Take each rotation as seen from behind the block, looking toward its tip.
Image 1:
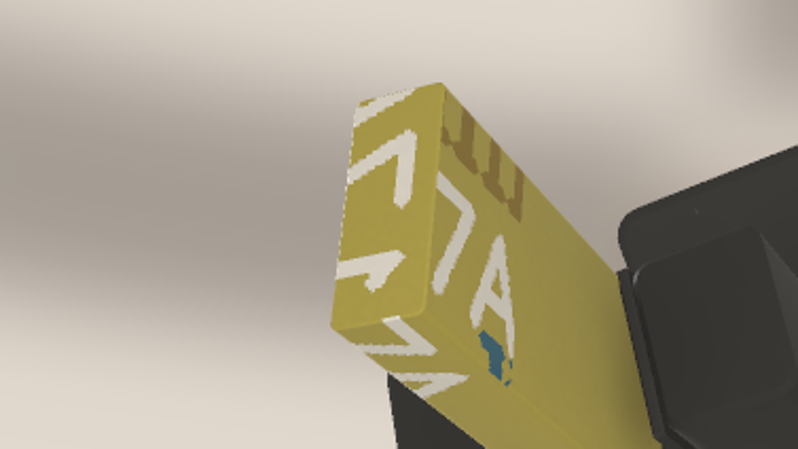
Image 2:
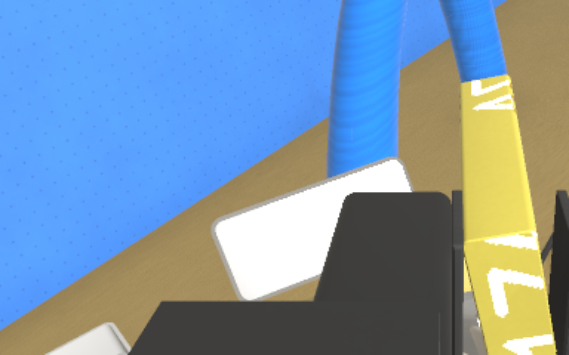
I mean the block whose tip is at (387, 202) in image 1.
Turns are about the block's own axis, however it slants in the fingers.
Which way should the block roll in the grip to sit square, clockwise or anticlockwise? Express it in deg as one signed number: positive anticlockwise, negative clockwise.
-11

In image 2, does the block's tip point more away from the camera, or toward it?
away

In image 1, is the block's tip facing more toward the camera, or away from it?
toward
